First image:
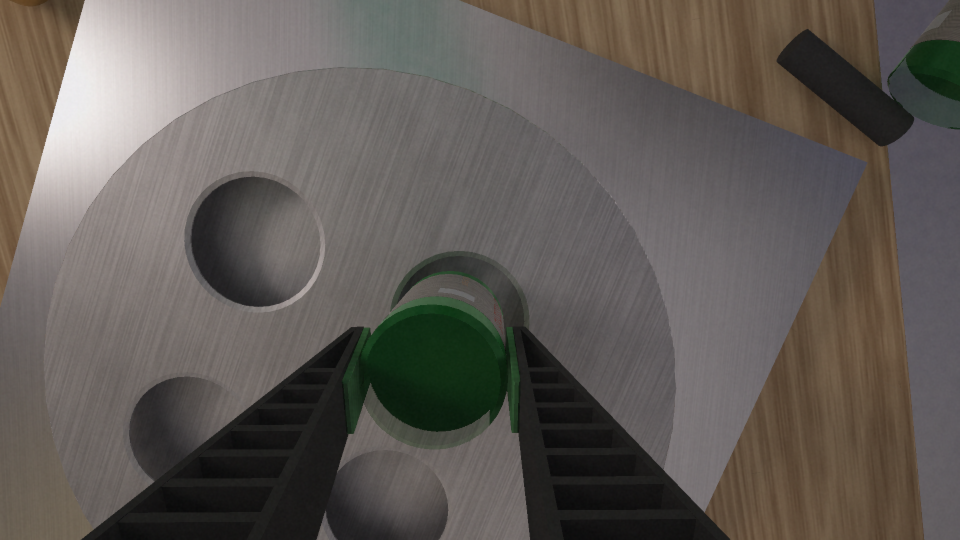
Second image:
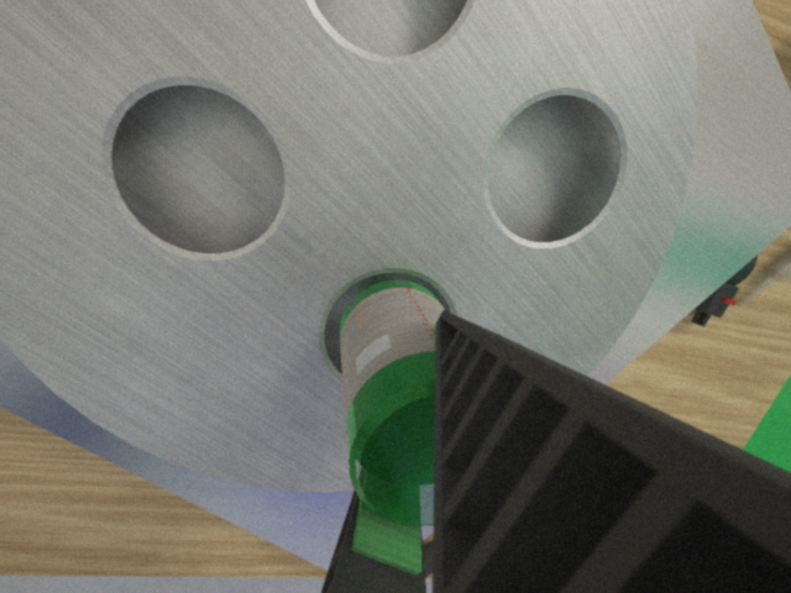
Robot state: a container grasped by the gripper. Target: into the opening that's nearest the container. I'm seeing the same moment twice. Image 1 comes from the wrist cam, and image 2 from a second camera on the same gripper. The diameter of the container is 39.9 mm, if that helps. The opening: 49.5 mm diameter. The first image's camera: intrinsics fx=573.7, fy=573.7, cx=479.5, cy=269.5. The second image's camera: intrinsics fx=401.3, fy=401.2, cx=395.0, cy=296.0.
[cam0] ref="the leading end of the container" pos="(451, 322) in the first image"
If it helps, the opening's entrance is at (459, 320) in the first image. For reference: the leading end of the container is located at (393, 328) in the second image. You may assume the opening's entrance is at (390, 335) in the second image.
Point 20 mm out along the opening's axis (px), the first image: (456, 333)
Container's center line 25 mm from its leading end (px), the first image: (445, 338)
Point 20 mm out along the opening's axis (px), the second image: (399, 362)
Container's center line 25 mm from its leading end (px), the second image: (405, 362)
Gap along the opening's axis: 1 mm
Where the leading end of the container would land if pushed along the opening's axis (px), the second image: (392, 328)
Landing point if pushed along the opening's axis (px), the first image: (451, 321)

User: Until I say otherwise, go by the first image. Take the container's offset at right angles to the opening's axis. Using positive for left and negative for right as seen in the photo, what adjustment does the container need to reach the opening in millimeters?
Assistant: -3 mm

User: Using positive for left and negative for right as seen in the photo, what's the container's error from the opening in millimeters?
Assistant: +3 mm
